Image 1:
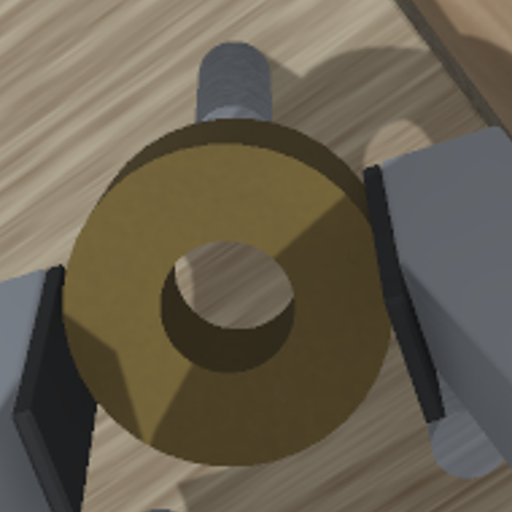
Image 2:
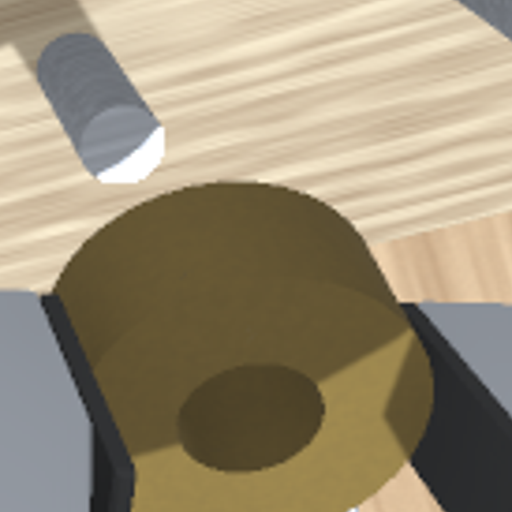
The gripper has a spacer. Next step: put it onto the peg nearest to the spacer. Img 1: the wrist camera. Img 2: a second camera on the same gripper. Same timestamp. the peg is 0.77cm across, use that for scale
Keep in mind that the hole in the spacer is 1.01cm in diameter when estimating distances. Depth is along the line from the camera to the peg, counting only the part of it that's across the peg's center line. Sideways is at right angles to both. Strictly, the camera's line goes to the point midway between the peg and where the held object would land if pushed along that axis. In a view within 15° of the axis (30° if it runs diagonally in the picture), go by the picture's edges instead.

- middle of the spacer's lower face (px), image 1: (237, 268)
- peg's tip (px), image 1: (233, 143)
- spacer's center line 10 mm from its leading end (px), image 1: (228, 300)
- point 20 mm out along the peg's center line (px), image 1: (232, 224)
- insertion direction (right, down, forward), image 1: [0.00, -0.29, 0.96]
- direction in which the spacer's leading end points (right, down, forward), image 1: [0.06, -0.12, 0.99]
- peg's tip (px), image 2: (121, 145)
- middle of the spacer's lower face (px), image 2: (208, 314)
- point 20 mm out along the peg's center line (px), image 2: (179, 237)
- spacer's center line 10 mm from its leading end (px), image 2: (243, 402)
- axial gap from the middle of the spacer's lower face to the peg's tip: 32 mm
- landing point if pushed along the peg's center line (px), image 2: (112, 154)
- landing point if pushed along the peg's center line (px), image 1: (238, 133)
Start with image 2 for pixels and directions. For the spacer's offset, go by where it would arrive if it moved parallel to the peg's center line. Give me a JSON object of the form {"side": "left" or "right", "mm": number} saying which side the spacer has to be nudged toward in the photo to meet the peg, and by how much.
{"side": "right", "mm": 1}
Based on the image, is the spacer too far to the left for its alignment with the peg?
Yes
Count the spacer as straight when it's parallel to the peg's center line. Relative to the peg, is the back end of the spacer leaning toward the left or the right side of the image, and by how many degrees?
Toward the left side, 6 degrees
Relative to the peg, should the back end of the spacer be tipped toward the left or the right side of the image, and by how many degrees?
Toward the right side, 6 degrees
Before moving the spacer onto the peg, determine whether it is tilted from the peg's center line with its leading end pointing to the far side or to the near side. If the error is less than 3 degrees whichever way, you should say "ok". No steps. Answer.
near side
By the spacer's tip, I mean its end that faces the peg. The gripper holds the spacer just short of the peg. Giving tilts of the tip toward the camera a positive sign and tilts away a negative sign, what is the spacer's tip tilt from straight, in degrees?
+9°
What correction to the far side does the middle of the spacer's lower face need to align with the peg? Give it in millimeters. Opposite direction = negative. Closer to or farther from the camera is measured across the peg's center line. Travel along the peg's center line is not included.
0
